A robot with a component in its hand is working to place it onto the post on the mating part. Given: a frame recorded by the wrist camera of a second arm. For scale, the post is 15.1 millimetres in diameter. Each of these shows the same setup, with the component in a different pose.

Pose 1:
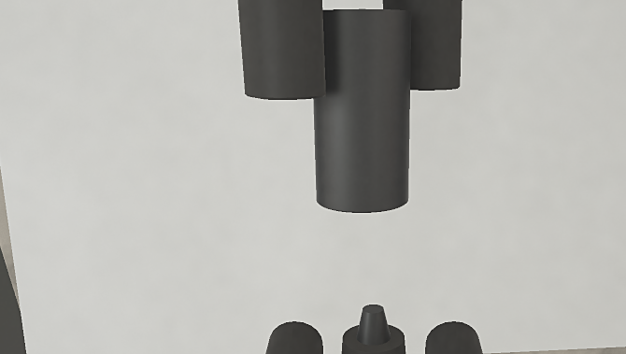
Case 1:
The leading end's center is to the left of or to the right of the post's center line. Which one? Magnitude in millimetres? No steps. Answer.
Left, 1.9 mm
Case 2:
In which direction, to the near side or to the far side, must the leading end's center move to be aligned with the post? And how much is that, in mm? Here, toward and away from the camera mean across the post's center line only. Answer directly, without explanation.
Far side, 3.4 mm
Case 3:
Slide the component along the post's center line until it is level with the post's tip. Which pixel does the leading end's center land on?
(364, 315)

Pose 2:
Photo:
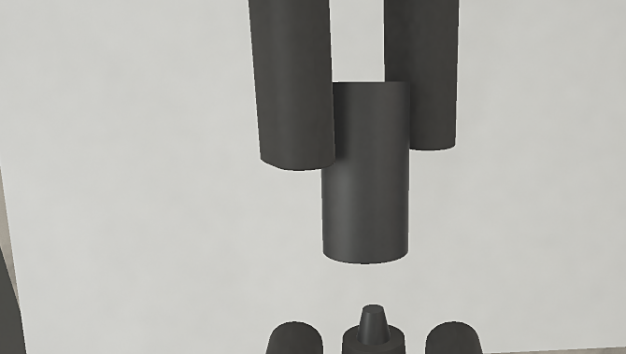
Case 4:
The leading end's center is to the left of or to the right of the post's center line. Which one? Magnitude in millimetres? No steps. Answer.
Left, 1.4 mm
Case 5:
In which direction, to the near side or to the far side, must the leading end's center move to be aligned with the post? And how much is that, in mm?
Near side, 2.3 mm
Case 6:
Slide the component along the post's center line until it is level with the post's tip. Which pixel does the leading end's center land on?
(366, 304)

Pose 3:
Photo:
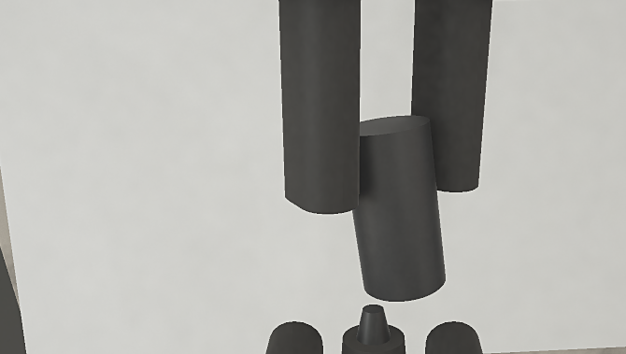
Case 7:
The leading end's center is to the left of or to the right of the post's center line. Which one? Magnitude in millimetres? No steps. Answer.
Right, 6.9 mm
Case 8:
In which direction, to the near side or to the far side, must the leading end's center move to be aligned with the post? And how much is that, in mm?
Near side, 4.8 mm
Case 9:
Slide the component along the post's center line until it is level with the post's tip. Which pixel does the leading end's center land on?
(404, 299)

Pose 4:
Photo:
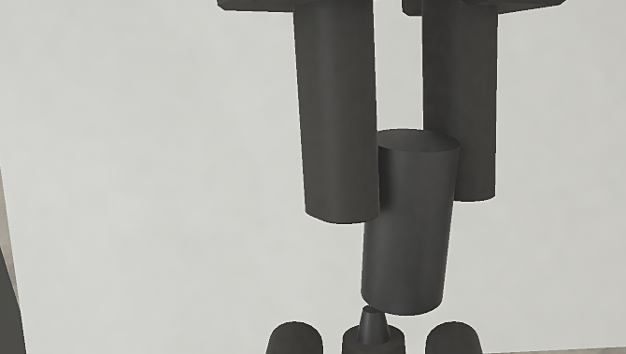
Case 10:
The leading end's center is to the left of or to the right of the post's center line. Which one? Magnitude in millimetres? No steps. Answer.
Right, 6.2 mm
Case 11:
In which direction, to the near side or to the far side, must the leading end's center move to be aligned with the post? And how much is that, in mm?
Near side, 4.6 mm
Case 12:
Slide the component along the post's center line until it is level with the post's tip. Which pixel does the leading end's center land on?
(401, 299)

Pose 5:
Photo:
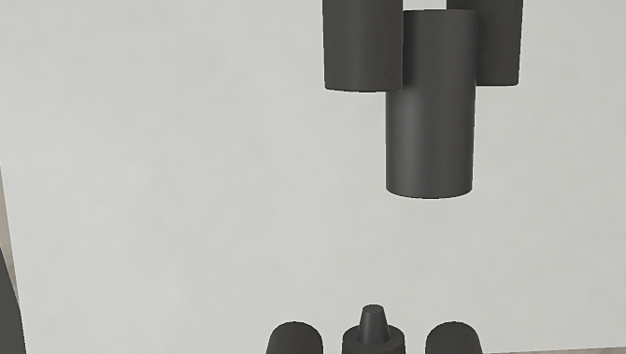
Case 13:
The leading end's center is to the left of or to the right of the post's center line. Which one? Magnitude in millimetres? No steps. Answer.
Right, 11.8 mm
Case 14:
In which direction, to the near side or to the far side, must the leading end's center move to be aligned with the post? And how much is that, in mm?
Near side, 5.5 mm
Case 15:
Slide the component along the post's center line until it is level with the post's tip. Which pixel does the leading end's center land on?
(427, 298)

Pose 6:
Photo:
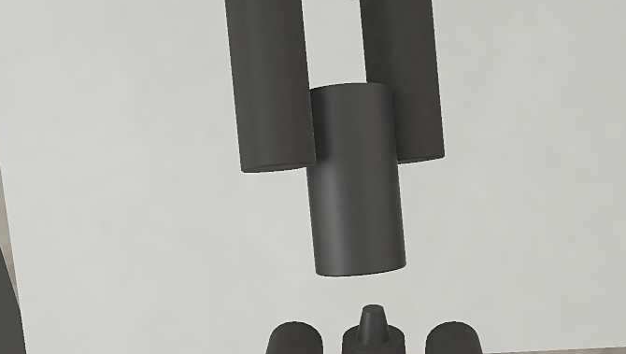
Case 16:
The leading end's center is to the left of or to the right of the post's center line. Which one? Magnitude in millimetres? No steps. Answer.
Left, 2.4 mm
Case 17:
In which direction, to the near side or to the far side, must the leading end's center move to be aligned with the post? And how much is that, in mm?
Far side, 6.1 mm
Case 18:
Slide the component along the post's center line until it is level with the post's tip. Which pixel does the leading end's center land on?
(362, 321)
